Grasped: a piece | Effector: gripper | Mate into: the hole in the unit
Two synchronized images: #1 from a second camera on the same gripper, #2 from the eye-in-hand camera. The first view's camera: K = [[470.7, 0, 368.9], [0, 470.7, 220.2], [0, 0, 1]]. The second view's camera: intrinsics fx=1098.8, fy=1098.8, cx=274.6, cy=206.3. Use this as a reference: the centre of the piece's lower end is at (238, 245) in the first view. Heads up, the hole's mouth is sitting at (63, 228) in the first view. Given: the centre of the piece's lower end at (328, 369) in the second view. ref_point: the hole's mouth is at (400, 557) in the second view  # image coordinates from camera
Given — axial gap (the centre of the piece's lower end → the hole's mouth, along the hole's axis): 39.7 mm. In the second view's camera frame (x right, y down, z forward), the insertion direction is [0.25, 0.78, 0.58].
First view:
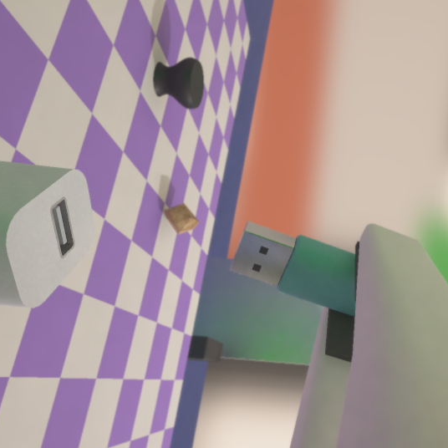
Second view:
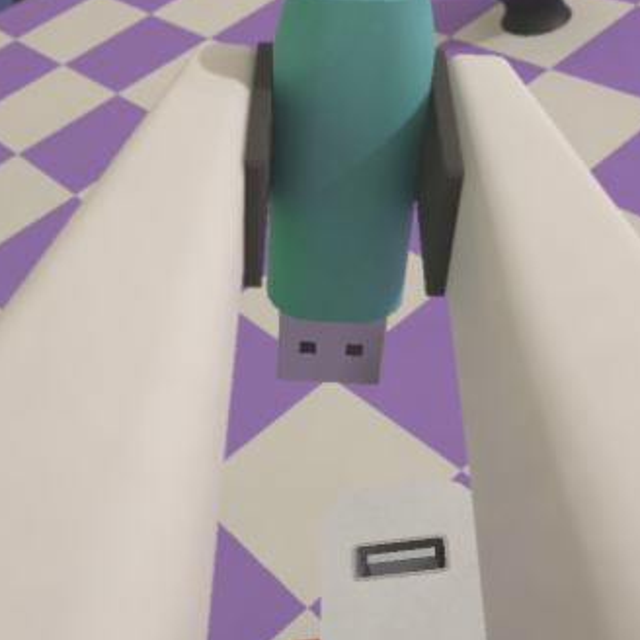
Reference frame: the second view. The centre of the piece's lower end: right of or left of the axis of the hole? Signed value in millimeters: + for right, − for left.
-1.4

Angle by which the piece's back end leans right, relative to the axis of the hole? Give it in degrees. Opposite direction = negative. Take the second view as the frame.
16
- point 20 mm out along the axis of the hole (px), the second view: (371, 465)
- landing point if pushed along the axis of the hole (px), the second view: (392, 567)
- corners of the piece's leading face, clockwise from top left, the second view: (278, 353), (378, 358), (379, 386), (276, 381)

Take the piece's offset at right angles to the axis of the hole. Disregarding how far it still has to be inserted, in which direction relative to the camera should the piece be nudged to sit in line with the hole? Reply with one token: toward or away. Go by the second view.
away

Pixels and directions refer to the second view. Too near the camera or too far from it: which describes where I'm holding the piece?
Too near the camera.

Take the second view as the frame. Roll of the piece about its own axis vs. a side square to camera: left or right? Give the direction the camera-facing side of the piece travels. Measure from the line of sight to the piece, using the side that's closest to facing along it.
right
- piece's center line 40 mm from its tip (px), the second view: (351, 75)
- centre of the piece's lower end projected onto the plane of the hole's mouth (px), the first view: (58, 227)
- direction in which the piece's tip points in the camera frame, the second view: [-0.03, 0.80, 0.61]
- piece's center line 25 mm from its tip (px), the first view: (338, 279)
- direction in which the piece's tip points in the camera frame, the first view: [-0.91, -0.35, -0.22]
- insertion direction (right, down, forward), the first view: [-0.99, -0.11, -0.09]
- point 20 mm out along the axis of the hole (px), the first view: (153, 237)

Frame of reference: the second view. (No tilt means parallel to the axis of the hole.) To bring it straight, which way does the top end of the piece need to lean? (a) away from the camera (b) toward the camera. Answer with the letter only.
a
